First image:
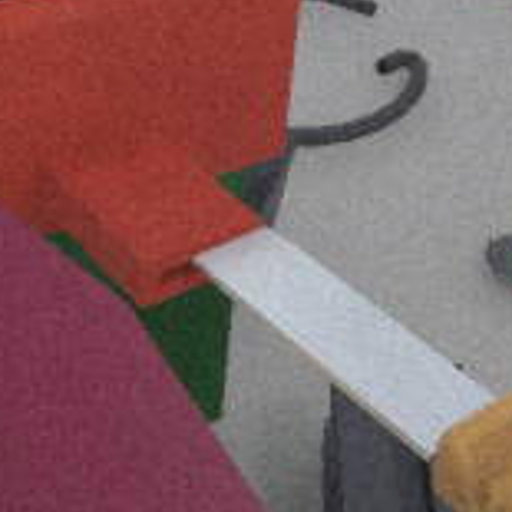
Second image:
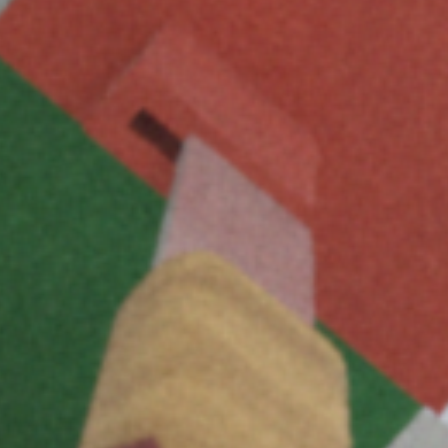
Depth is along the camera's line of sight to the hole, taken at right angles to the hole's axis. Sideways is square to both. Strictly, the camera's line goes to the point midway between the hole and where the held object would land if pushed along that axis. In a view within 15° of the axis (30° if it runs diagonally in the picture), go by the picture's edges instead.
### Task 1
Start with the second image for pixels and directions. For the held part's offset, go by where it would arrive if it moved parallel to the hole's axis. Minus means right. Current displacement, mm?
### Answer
-5.3 mm
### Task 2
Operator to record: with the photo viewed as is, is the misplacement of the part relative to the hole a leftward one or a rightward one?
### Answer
Rightward
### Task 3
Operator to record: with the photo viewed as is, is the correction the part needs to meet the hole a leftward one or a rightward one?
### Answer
Leftward
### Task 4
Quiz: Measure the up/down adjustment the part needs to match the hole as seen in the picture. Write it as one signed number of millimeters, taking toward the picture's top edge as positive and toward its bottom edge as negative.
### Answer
+1.7 mm
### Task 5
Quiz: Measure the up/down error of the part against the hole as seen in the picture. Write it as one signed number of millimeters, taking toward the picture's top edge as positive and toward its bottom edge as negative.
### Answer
-1.7 mm
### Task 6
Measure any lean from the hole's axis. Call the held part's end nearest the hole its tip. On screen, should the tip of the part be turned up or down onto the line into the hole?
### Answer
down
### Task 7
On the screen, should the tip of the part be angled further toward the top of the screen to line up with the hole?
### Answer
No
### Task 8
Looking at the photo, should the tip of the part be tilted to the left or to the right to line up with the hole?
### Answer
To the right.
